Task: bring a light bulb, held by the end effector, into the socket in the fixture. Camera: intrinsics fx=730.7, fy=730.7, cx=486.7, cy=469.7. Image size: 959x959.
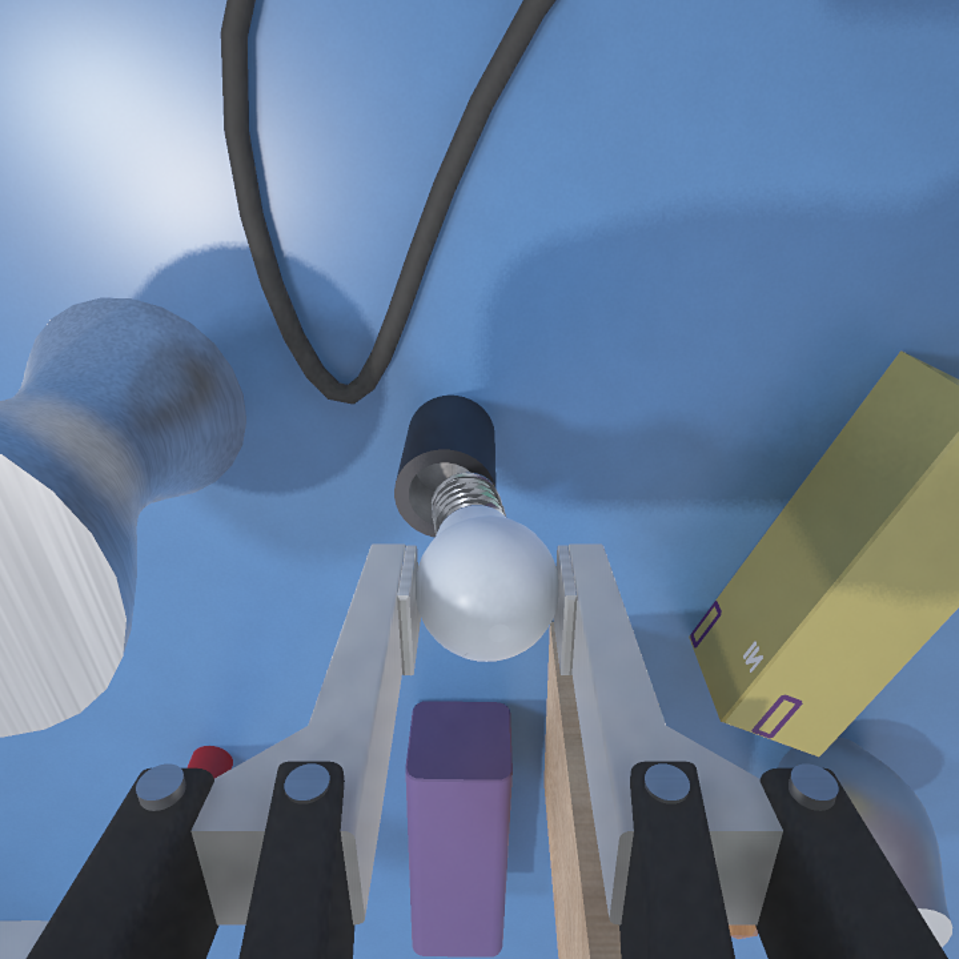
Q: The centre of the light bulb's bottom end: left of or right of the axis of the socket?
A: Right
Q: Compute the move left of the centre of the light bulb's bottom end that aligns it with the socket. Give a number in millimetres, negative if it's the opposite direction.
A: 4
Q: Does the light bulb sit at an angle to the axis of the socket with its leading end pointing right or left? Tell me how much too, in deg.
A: 9° left
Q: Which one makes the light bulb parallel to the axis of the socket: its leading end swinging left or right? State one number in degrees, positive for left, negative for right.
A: -9
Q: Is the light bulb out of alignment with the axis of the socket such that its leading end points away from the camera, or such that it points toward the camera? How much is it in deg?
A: 1° away
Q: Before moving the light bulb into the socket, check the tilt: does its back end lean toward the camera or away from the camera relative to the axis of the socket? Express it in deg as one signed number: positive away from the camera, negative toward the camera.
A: -1
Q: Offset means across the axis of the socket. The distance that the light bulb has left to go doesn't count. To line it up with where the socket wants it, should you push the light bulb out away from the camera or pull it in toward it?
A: Push out
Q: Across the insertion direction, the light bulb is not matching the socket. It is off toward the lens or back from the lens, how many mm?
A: Toward the lens, 1 mm.
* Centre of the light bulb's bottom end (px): (464, 501)
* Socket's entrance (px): (445, 495)
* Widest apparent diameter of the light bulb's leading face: 67 px
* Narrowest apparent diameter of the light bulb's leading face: 58 px
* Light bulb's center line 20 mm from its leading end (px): (479, 556)
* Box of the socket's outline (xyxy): [408, 463, 481, 526]
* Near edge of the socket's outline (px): (447, 463)
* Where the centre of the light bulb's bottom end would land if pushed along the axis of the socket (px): (465, 492)
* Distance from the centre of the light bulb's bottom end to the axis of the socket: 4 mm
